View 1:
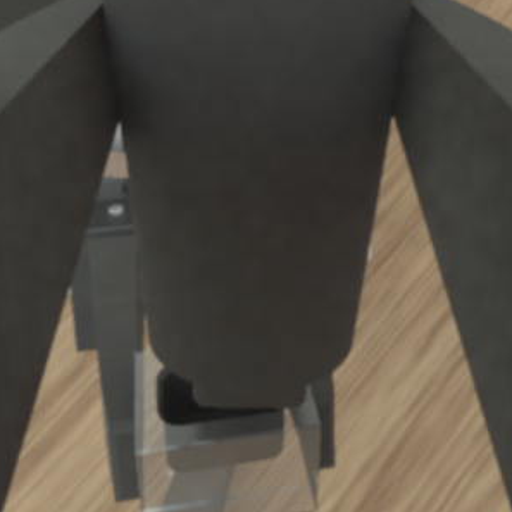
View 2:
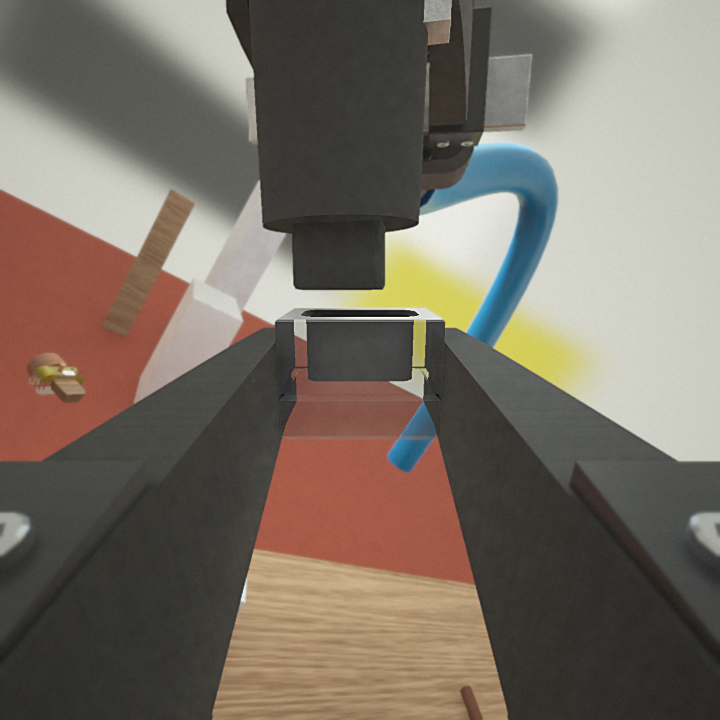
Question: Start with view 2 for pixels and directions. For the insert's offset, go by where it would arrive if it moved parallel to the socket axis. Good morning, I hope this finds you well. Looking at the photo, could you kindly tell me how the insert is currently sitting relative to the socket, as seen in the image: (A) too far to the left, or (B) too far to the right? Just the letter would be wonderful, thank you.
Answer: A
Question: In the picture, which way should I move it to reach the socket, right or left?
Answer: right
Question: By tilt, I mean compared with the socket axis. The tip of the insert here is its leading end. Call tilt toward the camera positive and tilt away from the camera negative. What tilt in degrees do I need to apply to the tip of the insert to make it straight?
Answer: -6°
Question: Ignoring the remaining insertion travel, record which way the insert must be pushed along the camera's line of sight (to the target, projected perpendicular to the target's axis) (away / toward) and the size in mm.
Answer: Toward, 4.4 mm
